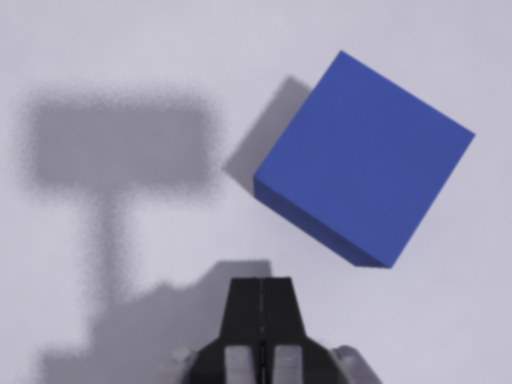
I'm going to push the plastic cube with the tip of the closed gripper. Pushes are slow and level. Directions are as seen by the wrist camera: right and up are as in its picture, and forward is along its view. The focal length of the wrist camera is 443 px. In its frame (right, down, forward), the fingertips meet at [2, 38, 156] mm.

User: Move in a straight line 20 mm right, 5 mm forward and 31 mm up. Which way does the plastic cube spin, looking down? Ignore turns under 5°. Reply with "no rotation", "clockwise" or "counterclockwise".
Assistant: no rotation

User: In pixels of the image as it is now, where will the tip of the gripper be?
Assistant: [316, 211]
